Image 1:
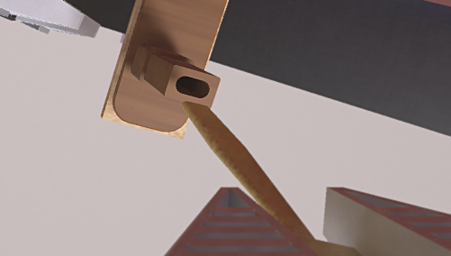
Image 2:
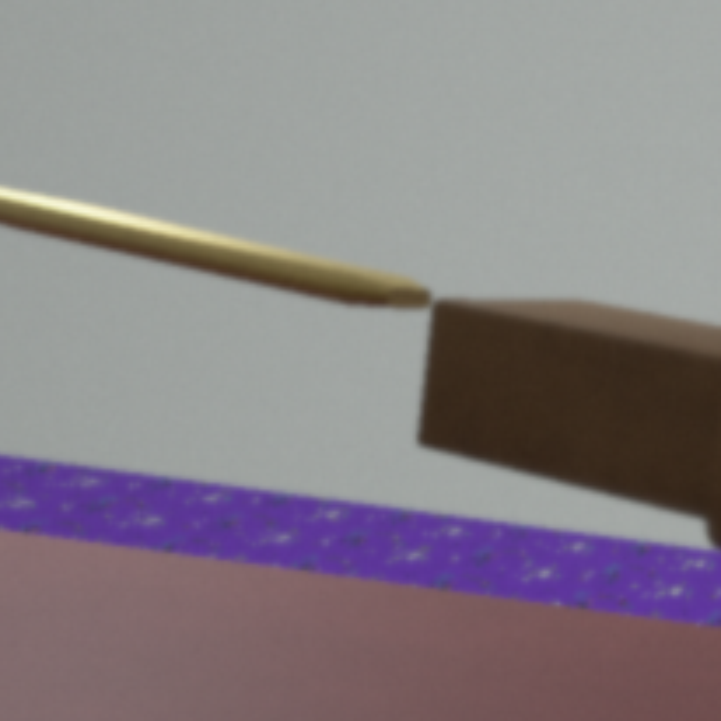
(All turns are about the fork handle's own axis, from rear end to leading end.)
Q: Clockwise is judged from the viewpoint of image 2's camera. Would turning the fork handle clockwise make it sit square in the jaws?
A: yes
